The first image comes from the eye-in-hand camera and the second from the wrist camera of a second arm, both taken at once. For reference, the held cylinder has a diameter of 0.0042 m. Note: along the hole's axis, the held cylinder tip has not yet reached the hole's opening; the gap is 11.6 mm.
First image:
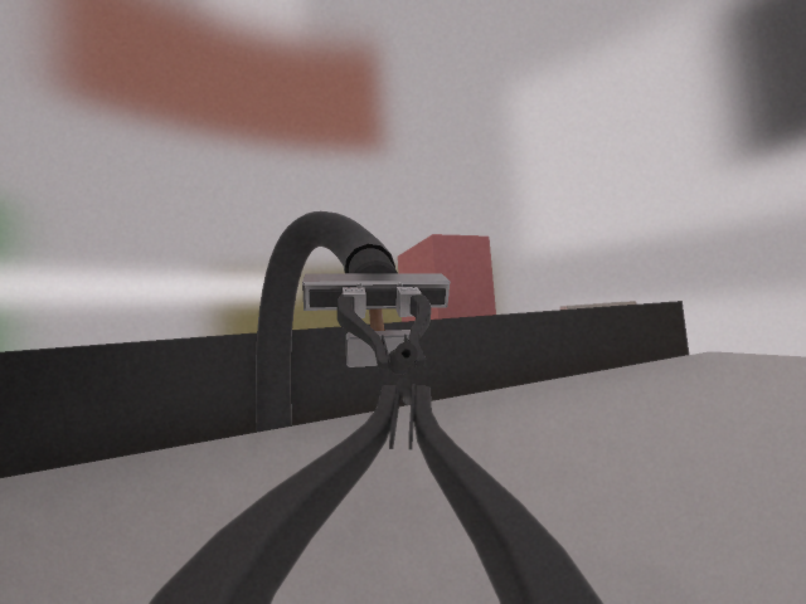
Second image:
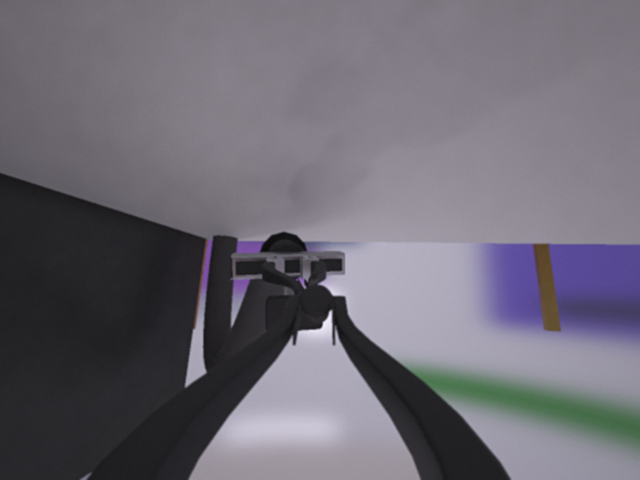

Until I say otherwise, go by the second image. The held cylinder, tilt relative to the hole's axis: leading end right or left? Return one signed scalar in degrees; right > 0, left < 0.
12

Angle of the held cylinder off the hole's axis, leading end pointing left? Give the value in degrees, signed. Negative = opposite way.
-12

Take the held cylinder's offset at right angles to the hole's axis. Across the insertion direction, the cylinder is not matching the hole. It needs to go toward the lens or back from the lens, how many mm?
Toward the lens, 22.8 mm.

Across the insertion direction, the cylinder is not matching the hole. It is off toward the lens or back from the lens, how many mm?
Back from the lens, 22.8 mm.
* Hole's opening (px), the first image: (406, 353)
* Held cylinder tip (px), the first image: (408, 399)
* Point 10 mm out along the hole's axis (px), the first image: (410, 349)
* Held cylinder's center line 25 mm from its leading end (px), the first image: (406, 394)
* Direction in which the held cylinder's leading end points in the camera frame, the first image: [0.02, 0.38, 0.92]
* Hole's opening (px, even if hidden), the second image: (318, 311)
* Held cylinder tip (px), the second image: (314, 276)
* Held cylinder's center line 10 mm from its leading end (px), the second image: (311, 282)
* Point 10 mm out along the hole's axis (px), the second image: (318, 316)
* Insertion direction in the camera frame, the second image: [0.00, -0.48, -0.88]
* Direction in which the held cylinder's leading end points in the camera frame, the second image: [0.21, -0.50, -0.84]
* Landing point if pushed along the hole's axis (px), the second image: (313, 269)
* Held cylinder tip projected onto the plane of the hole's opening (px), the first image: (403, 401)
